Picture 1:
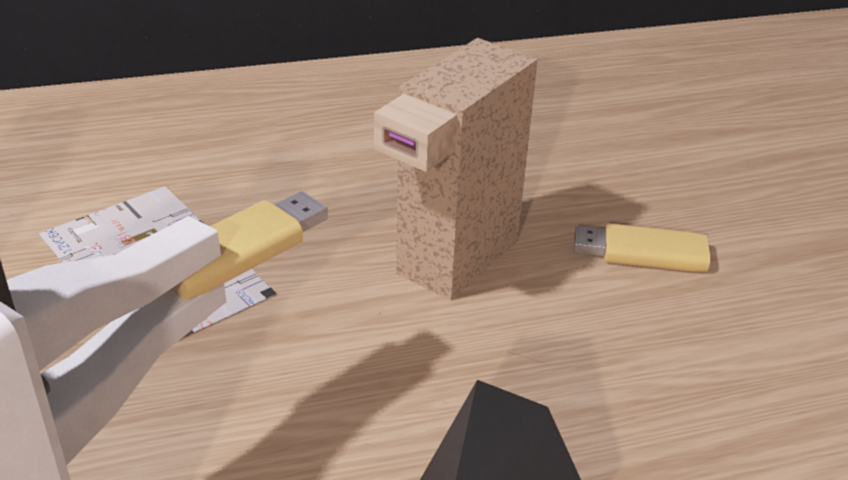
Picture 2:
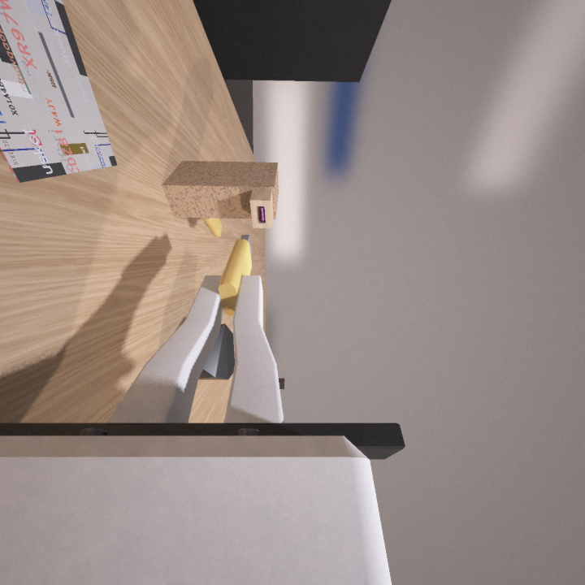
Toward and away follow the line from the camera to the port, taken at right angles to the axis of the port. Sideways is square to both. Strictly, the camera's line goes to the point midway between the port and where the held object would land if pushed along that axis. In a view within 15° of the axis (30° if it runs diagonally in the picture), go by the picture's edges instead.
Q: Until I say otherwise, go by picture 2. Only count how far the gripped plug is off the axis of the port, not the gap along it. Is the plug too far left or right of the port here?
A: left

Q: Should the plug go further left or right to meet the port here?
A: right

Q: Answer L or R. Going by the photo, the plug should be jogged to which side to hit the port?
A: R

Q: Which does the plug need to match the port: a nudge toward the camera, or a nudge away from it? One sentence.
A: It needs a nudge away from the camera.

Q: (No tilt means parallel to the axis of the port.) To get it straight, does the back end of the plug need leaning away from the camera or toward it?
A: Away from the camera

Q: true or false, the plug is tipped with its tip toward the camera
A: false

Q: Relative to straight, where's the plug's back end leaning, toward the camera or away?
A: It's leaning toward the camera.

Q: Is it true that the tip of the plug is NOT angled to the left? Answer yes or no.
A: yes

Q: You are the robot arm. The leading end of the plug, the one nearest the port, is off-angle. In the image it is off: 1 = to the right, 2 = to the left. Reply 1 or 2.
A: 1

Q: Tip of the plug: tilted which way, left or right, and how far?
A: 2° to the right
